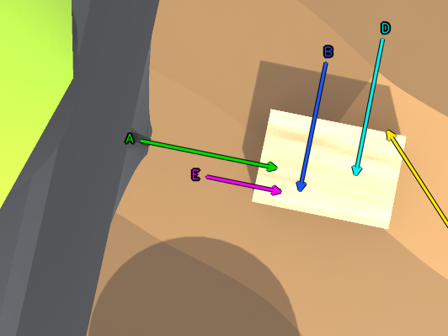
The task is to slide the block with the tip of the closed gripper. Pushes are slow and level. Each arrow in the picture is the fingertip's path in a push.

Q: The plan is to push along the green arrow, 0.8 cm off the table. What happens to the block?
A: It slides along with almost no turn.
